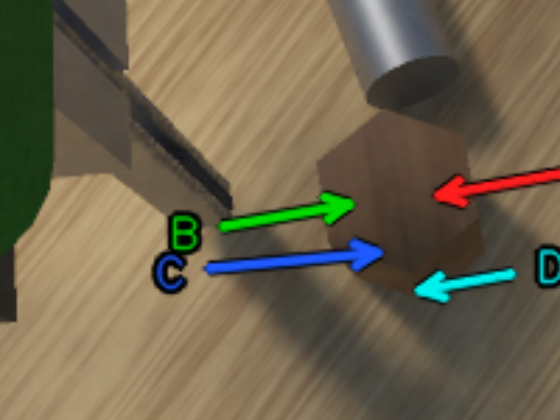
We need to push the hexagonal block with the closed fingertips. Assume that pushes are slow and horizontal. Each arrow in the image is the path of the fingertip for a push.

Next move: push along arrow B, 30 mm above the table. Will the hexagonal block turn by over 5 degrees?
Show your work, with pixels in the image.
The push goes from [223, 226] to [348, 204].
In the image, it goes mostly right.
The center of mass is at [405, 210]. Projected to the push's height, it's at [399, 195].
The push's line passes through the center of mass.
Pushing right, through the center of mass, slides it with almost no turn.
Answer: No
